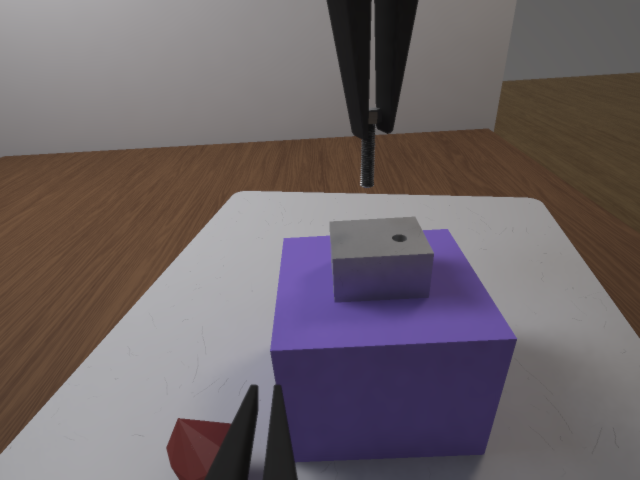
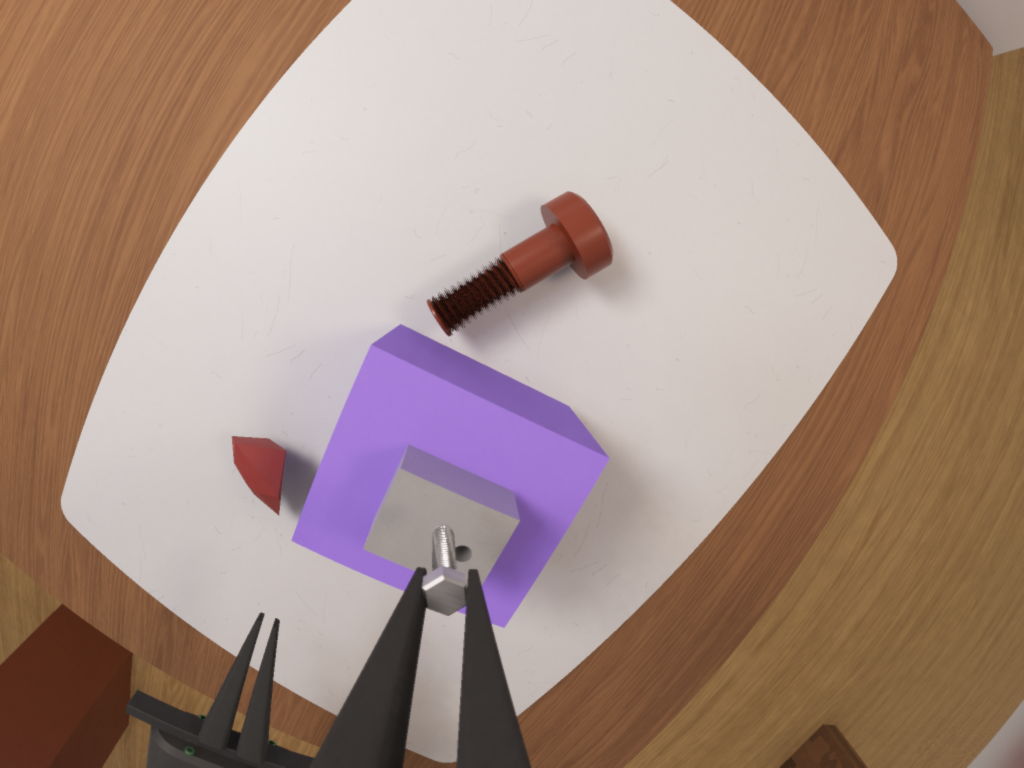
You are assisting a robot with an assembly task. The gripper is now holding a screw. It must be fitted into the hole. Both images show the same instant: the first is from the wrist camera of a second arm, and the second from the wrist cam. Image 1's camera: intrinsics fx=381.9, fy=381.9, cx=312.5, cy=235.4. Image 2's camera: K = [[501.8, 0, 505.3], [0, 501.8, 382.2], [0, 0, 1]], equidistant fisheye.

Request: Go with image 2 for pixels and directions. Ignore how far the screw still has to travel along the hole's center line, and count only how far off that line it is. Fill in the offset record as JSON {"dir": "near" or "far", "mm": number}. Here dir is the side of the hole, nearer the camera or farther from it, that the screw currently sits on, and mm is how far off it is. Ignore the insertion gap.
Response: {"dir": "near", "mm": 18}
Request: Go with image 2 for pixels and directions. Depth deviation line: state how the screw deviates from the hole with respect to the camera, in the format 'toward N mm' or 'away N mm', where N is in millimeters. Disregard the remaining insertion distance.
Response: toward 18 mm
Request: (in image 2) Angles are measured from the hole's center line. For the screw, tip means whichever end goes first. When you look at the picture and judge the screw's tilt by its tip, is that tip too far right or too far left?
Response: The tip is too far left.
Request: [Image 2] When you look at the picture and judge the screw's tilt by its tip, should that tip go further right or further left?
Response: The tip should go further right.
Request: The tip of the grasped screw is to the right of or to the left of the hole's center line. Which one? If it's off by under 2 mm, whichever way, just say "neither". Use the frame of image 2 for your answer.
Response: Left
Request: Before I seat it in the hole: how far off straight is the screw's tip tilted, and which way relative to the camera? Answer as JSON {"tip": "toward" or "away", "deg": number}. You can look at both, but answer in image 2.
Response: {"tip": "away", "deg": 4}
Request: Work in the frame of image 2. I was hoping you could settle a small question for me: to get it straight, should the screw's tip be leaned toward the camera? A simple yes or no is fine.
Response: Yes
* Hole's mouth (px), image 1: [399, 238]
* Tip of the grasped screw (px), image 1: [367, 185]
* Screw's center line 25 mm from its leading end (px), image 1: [368, 127]
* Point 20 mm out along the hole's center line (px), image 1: [402, 195]
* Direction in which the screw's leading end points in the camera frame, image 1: [0.04, 0.90, 0.43]
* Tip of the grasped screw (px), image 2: [443, 534]
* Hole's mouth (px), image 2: [462, 553]
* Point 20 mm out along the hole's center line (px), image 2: [462, 589]
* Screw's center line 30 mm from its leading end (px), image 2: [445, 592]
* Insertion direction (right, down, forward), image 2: [-0.07, -0.21, 0.98]
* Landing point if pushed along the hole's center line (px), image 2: [445, 504]
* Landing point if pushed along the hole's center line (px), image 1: [366, 224]
